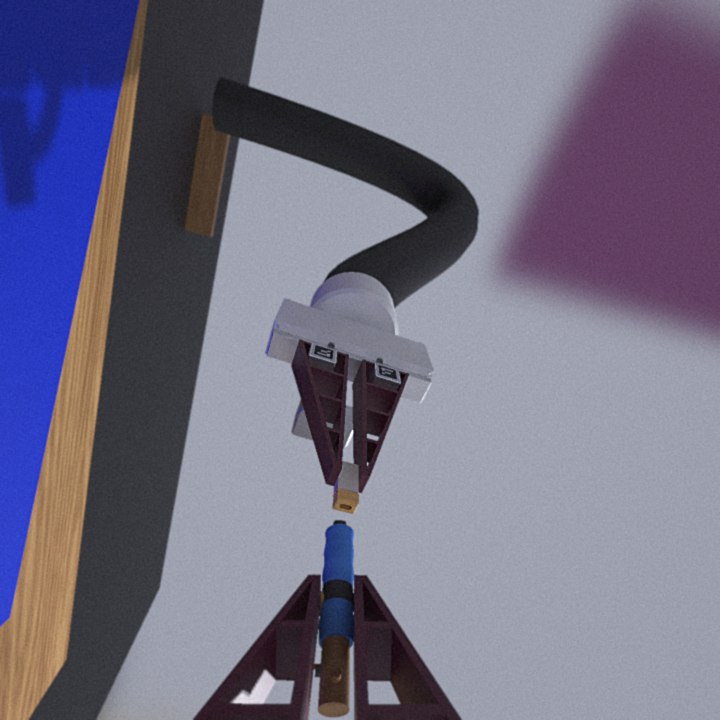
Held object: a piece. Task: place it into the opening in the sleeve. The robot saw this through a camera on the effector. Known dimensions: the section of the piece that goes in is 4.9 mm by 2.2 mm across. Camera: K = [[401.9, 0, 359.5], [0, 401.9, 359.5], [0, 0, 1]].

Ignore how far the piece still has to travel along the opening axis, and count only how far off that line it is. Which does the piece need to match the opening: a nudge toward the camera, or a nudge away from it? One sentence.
It needs a nudge away from the camera.
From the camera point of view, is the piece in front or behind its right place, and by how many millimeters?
In front, 15 mm
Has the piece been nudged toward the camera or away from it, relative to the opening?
Toward it
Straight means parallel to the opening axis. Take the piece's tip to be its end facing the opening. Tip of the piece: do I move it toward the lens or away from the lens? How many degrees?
Toward the lens, 1.8°
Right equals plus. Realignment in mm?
2 mm
